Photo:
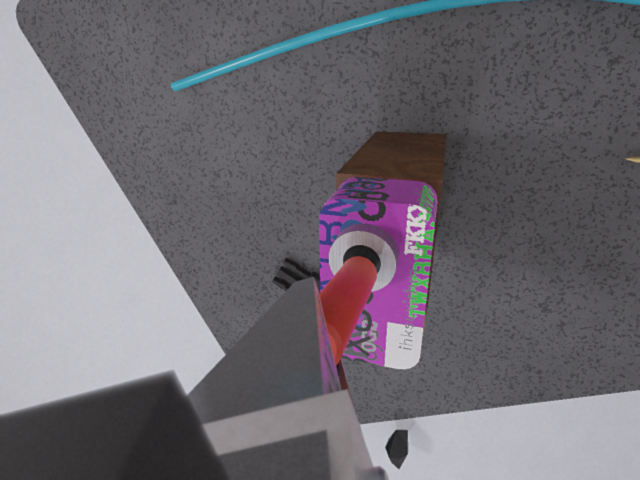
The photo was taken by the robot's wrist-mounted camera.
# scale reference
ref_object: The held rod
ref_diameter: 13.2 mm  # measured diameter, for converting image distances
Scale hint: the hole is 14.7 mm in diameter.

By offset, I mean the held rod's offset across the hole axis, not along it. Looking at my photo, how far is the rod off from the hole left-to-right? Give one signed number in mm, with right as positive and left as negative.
+1 mm

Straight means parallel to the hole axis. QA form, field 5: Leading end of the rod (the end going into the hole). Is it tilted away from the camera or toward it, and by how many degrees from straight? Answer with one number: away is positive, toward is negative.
12°

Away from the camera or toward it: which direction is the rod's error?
Away from the camera.
